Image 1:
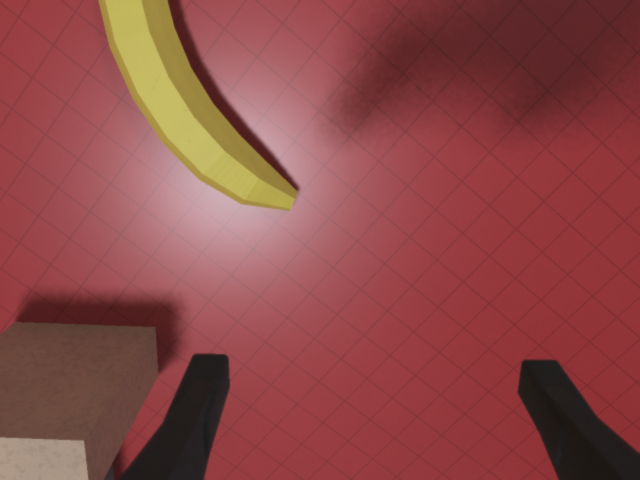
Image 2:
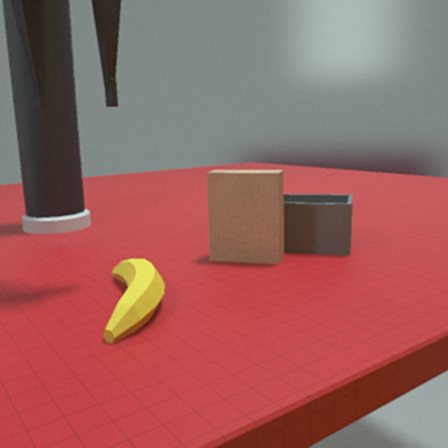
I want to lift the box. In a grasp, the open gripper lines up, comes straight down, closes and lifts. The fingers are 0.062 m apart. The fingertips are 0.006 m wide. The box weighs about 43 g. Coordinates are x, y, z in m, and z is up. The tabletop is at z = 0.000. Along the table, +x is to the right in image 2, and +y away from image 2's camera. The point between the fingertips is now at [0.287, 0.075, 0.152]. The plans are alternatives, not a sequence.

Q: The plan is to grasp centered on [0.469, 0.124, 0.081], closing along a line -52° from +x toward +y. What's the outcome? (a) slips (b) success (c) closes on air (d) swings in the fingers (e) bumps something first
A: a

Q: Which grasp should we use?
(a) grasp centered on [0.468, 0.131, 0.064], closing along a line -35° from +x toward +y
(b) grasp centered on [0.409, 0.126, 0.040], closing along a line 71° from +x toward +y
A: (b)

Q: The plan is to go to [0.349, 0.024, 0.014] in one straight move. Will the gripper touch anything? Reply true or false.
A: false

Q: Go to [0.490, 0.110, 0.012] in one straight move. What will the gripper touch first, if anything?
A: The box

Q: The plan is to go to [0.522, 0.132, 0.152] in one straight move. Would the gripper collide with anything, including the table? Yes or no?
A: No
